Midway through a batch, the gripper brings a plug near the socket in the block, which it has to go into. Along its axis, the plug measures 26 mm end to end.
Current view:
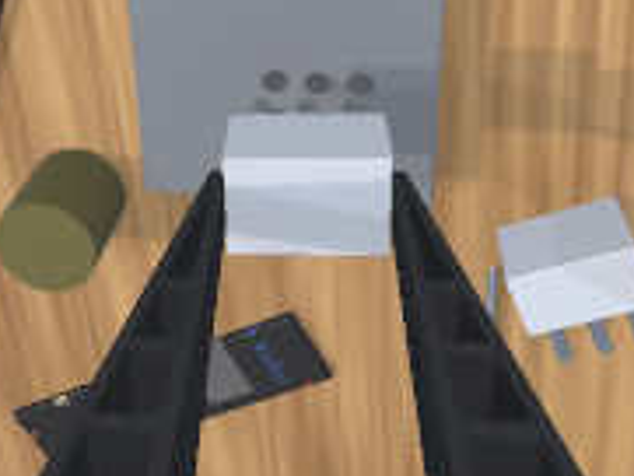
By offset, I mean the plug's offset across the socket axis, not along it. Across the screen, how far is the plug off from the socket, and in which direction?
1.3 mm to the left
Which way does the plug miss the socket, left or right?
left
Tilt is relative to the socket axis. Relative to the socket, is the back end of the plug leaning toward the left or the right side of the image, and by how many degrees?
Toward the right side, 5 degrees
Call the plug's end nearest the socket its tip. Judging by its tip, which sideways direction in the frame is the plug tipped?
Left
